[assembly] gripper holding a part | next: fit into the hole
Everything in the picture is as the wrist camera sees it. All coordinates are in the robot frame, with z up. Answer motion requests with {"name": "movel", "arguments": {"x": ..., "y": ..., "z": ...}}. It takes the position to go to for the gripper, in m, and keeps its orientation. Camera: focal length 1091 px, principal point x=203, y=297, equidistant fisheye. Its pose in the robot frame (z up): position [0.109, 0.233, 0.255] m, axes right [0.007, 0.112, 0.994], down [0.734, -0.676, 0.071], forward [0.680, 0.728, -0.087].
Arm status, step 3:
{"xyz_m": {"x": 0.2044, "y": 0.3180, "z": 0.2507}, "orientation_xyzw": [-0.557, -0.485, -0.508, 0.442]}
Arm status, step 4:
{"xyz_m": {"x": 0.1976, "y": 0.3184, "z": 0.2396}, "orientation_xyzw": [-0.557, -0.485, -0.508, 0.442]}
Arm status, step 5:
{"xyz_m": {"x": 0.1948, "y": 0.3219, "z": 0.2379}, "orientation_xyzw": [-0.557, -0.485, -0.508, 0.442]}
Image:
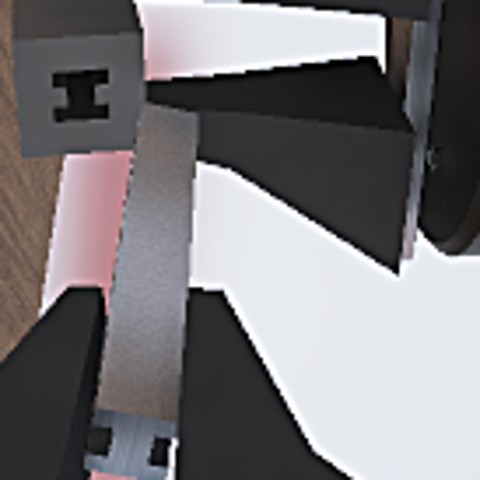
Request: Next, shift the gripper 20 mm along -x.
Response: {"name": "movel", "arguments": {"x": 0.1748, "y": 0.3219, "z": 0.2379}}
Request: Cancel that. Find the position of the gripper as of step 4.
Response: {"x": 0.1976, "y": 0.3184, "z": 0.2396}
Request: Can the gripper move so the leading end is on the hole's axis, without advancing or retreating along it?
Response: {"name": "movel", "arguments": {"x": 0.1947, "y": 0.3188, "z": 0.2265}}
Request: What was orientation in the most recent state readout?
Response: [-0.557, -0.485, -0.508, 0.442]
